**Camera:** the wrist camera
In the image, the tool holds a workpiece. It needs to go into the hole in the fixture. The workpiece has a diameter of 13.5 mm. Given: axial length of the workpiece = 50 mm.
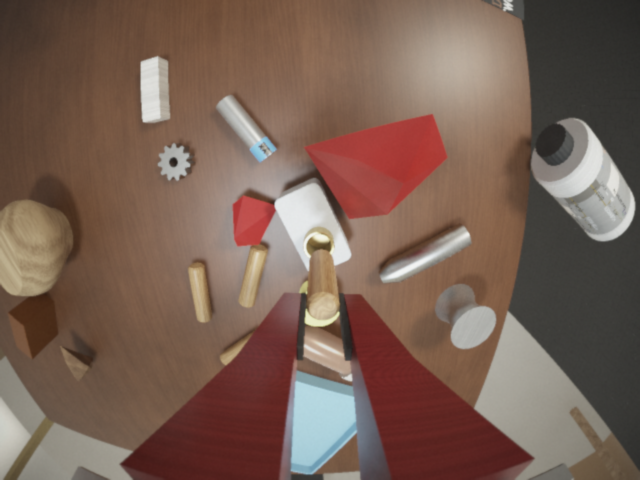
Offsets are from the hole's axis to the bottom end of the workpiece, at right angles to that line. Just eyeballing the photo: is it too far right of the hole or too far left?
It's too far right.

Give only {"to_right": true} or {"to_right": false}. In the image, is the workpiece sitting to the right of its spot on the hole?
{"to_right": true}

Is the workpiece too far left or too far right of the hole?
right
